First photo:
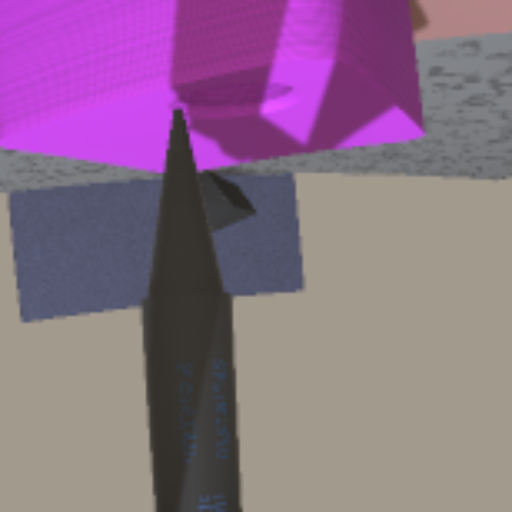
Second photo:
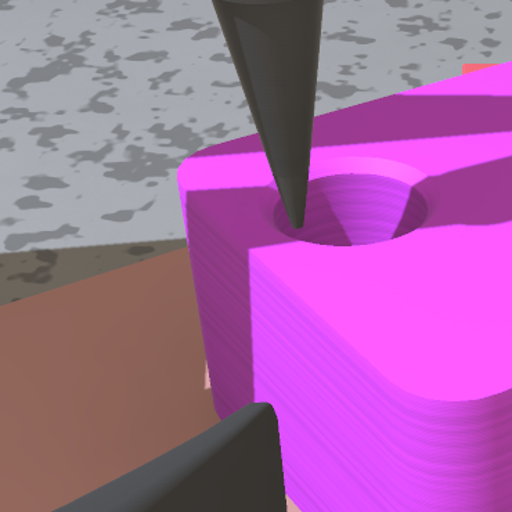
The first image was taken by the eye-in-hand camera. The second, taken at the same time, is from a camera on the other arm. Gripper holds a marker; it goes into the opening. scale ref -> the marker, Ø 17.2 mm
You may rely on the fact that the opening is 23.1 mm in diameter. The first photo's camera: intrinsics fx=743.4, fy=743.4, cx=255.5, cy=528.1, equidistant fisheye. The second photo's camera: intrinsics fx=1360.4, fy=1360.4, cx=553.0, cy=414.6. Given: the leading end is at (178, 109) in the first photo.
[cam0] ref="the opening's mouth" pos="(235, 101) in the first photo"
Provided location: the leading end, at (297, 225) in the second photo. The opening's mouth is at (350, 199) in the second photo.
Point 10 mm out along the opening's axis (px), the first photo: (240, 148)
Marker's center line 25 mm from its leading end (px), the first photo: (183, 235)
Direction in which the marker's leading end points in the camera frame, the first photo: [-0.04, -0.96, -0.28]
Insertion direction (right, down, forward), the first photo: [-0.09, -0.95, -0.30]
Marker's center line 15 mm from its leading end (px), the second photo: (285, 130)
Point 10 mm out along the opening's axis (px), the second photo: (345, 137)
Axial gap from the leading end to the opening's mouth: 2.7 mm
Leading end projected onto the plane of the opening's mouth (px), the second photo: (299, 241)
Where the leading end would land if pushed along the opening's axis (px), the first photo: (176, 96)
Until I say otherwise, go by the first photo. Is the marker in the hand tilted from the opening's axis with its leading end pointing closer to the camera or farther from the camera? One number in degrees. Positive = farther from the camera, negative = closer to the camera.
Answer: 1.1
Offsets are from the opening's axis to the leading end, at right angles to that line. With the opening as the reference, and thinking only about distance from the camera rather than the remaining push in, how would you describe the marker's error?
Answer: Closer to the camera than the target
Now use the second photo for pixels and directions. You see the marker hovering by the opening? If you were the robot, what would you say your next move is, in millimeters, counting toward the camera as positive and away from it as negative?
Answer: -11.3 mm
